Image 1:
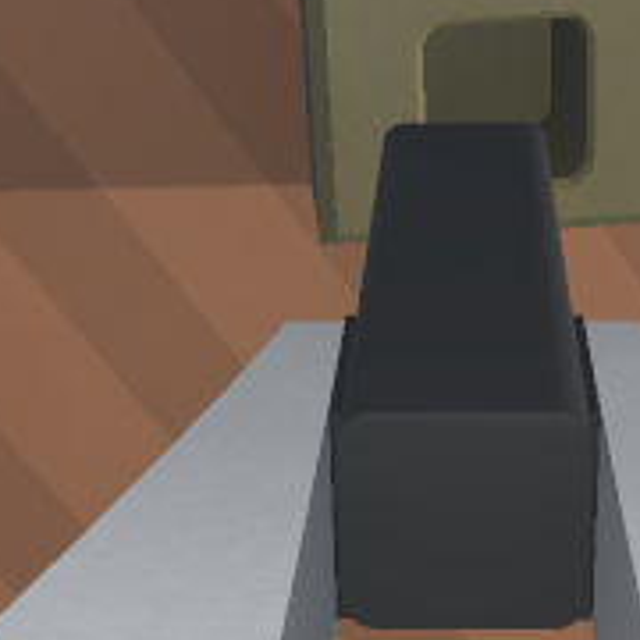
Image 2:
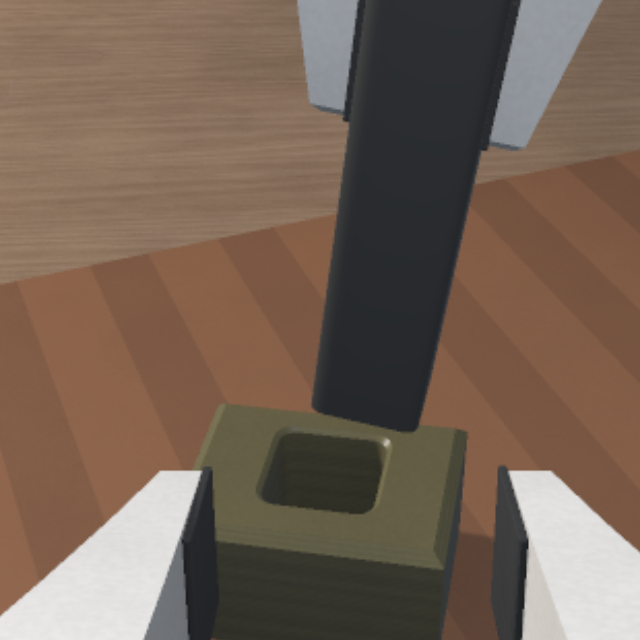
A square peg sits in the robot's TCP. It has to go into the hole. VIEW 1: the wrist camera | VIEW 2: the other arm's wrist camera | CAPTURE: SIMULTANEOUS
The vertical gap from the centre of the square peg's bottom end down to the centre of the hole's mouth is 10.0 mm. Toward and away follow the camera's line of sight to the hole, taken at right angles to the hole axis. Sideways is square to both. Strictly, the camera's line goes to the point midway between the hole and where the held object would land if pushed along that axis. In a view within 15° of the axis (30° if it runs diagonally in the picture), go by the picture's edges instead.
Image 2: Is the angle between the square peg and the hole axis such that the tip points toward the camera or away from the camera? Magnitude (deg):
away, 1.3°

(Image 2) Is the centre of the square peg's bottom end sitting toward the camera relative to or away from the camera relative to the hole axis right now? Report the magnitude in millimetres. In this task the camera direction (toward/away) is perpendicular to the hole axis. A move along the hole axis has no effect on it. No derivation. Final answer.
away, 5 mm

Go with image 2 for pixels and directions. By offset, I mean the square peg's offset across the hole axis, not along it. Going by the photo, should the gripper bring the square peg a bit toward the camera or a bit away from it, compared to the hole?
A bit toward the camera, 5 mm.

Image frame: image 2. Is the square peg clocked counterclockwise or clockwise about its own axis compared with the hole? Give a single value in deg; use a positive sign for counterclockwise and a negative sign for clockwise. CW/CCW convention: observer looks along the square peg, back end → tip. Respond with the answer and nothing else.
-1.4

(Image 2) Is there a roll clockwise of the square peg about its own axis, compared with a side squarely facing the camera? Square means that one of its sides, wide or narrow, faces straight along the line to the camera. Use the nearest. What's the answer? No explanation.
yes

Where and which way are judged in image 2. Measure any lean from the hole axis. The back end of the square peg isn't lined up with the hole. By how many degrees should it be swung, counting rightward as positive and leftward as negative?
-7.4°

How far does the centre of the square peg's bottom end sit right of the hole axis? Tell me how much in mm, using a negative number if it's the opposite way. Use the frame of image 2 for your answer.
+7

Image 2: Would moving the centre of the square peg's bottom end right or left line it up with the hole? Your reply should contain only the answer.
left

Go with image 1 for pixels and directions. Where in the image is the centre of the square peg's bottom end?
[464, 201]

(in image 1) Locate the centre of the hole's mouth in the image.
[506, 105]

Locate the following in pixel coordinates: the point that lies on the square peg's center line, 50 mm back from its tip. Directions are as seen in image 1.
[464, 438]

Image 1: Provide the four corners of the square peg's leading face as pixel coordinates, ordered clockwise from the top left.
[382, 123], [546, 122], [542, 275], [385, 276]

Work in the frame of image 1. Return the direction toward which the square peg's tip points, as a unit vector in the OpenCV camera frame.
[0.03, -0.43, 0.90]

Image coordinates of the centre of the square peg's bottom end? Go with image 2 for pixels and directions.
[372, 390]

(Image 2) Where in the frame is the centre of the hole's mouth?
[325, 468]

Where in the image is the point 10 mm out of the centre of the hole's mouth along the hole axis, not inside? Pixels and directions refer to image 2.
[324, 412]

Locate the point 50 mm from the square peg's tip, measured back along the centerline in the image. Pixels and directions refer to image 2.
[435, 37]

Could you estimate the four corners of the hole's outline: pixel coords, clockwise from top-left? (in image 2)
[282, 426], [389, 438], [371, 512], [257, 498]

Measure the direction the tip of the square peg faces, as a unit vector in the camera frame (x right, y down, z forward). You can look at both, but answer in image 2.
[-0.11, 0.70, 0.71]

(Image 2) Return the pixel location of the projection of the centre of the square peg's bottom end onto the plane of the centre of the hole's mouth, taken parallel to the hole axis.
[371, 445]

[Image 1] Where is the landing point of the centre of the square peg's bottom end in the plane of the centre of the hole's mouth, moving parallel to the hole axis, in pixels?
[451, 169]
